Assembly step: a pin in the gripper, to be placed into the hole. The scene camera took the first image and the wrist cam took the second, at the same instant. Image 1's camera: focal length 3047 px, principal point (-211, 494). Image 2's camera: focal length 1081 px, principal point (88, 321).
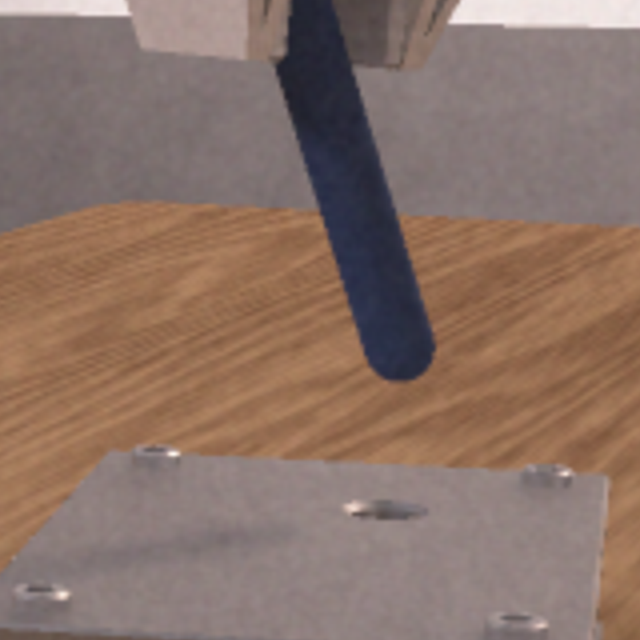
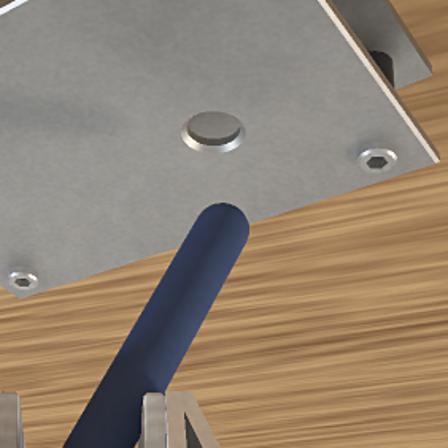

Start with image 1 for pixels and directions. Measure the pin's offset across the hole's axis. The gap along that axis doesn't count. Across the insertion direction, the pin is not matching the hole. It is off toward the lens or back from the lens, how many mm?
Back from the lens, 2.0 mm.
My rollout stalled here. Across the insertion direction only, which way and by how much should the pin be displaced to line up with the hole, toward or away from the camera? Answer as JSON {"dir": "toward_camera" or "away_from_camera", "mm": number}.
{"dir": "toward_camera", "mm": 2.0}
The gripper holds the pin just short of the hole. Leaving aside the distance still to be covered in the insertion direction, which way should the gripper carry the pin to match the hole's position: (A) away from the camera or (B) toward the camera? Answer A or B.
B
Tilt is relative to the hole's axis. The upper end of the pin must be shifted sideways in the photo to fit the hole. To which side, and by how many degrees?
Right, 17.4°
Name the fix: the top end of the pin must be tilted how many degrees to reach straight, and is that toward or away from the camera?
13.6 degrees away from the camera
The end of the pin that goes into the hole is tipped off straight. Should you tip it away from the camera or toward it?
toward
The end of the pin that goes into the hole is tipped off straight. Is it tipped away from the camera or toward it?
away
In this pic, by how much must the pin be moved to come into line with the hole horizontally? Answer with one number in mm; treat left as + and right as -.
+1.6 mm
